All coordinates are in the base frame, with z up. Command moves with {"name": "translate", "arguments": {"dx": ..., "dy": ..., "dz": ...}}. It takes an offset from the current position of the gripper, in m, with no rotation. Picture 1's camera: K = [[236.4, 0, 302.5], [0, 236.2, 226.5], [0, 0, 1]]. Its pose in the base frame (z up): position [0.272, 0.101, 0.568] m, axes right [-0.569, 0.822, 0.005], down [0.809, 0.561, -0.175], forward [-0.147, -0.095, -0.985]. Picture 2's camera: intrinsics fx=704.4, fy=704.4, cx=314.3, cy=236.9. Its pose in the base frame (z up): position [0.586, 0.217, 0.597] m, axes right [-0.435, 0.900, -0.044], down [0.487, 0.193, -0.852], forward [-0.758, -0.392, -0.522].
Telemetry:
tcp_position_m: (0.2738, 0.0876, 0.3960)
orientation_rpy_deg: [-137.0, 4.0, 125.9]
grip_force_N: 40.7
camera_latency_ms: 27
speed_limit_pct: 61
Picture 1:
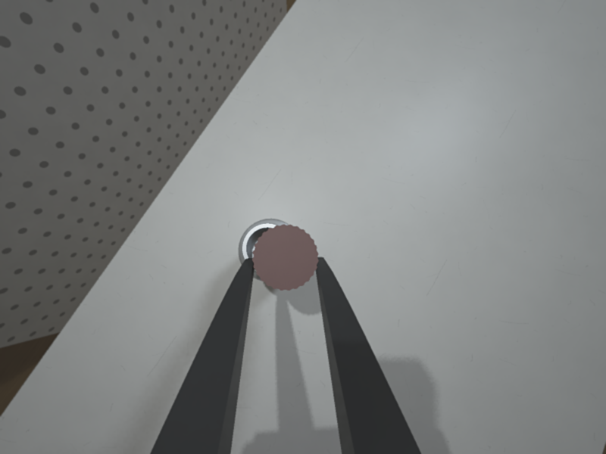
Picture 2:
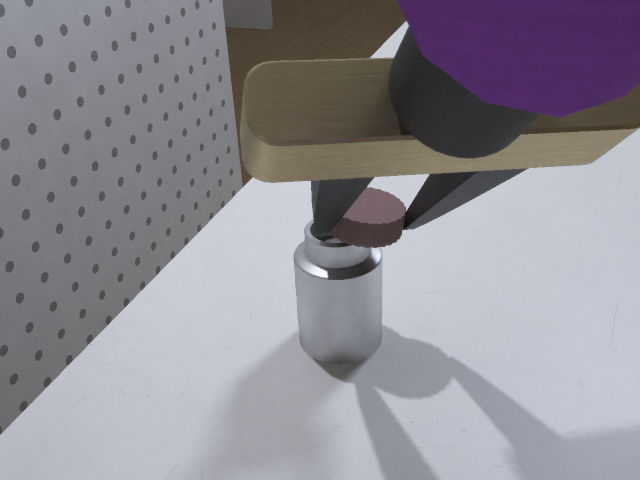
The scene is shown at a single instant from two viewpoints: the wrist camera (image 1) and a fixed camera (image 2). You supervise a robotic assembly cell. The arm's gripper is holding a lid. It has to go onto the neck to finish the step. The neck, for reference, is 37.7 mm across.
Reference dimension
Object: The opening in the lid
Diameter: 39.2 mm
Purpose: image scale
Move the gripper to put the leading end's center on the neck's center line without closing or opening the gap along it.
{"name": "translate", "arguments": {"dx": 0.0014, "dy": -0.0153, "dz": 0.0000}}
